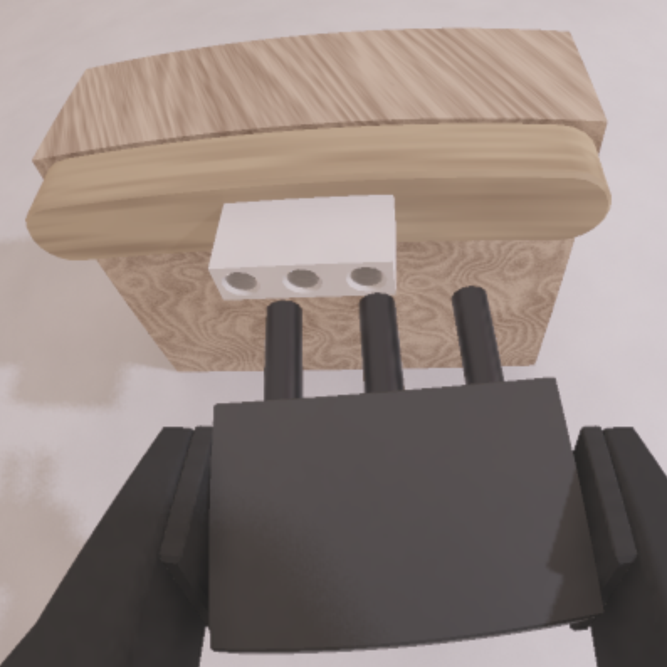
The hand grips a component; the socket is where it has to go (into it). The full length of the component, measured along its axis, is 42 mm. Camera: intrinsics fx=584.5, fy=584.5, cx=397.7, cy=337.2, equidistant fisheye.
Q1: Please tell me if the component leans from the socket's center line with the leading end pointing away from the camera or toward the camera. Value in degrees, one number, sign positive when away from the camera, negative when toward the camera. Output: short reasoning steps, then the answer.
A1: Leading end at (376, 303)
30 mm back along its center line: (397, 537)
If it were straight, that would be at (372, 538)
The difference has a component of 1.5 px toward the camera
At about 2.08 px/mm, that's 1.5 / 2.08 = 0.7 mm
Its back end leans asin(0.7 / 30) = 1° that way, so its leading end points away from the camera
Final answer: 1
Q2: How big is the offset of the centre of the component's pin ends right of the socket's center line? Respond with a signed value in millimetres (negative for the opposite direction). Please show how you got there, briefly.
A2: Leading end at (376, 303), socket at (302, 281)
Gap along the axis ≈ 21.7 mm
Pushed straight in, it lands at (380, 184)
Its miss has a component of 68.6 px right
Scale that way ≈ 5.95 px/mm
Offset = 68.6 / 5.95 = 11.5 mm
Final answer: 11.5
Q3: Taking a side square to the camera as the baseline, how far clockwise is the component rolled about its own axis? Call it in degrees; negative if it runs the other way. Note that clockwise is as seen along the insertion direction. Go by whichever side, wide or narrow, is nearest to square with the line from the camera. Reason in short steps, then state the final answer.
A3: Across its leading end, its midline runs from (267, 312) to (485, 295)
Square to the camera, that would run from (268, 313) to (485, 294)
So it's rolled about 1° clockwise
Final answer: 1
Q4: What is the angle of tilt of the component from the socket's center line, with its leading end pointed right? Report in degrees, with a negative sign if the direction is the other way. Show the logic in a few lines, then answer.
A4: Leading end at (376, 303)
30 mm back along its center line: (397, 537)
If it were straight, that would be at (372, 538)
The difference has a component of 24.8 px right
At about 9.39 px/mm, that's 24.8 / 9.39 = 2.6 mm
Its back end leans asin(2.6 / 30) = 5° that way, so its leading end points left
Final answer: -5
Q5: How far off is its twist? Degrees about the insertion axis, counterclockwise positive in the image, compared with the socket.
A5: -2
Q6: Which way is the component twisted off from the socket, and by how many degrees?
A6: Clockwise, 2°
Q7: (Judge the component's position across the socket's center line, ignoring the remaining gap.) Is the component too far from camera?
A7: No
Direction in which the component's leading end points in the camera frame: [-0.09, -0.85, 0.52]
